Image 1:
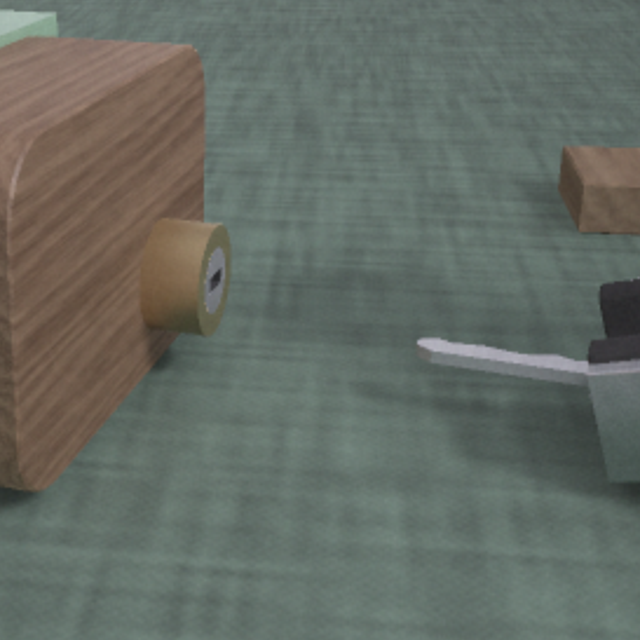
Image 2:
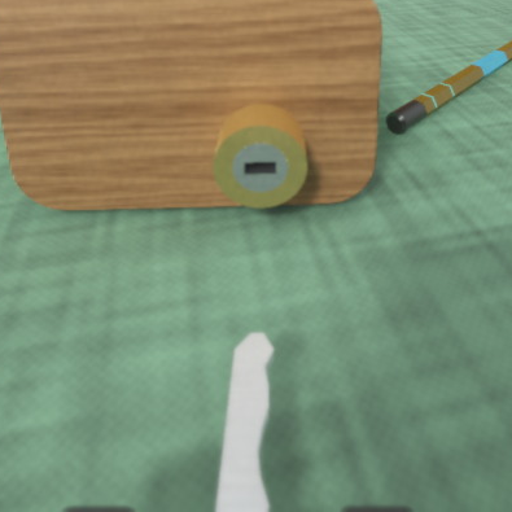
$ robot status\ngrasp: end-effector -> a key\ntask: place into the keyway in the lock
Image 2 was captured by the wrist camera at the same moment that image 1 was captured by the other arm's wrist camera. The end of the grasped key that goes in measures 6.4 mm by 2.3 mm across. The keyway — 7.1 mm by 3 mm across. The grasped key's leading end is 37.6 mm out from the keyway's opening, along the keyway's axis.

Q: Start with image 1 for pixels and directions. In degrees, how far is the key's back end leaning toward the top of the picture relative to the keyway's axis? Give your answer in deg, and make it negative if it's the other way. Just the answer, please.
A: -1

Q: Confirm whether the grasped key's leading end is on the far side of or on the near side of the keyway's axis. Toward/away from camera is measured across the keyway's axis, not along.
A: Far side

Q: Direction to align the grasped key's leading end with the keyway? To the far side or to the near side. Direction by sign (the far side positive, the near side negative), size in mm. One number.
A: -3.5

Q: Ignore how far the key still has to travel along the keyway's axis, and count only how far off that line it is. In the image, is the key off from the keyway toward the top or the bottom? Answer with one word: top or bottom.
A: bottom

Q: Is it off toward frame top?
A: No
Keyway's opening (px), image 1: (215, 280)
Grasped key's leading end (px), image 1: (417, 347)
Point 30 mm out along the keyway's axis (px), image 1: (376, 300)
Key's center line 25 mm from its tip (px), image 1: (563, 369)
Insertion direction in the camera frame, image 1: [-0.94, -0.11, 0.34]
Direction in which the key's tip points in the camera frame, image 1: [-0.93, -0.12, 0.36]
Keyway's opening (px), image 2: (260, 167)
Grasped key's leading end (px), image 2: (257, 338)
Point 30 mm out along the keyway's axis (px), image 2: (255, 263)
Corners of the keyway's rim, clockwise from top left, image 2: (244, 162), (276, 161), (276, 173), (244, 174)
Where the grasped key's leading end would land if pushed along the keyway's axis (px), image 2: (263, 199)
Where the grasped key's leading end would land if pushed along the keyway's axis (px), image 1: (215, 320)

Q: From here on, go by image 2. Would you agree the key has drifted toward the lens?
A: No
